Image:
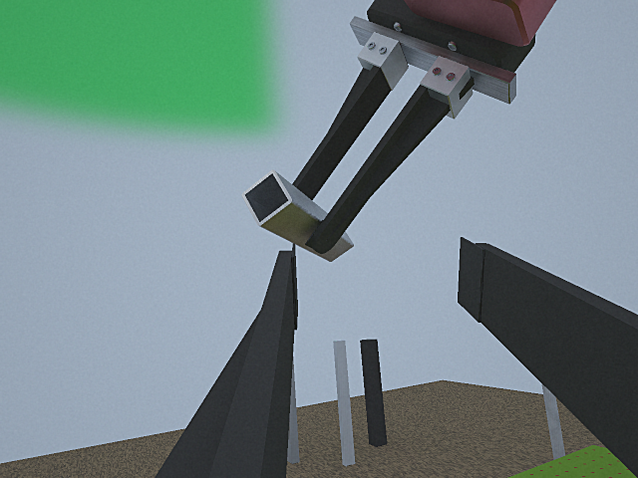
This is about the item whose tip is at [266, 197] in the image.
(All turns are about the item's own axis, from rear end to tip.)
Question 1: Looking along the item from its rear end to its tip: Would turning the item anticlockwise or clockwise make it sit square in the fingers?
clockwise
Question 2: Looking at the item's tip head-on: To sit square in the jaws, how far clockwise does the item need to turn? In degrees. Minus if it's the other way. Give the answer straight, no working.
-20
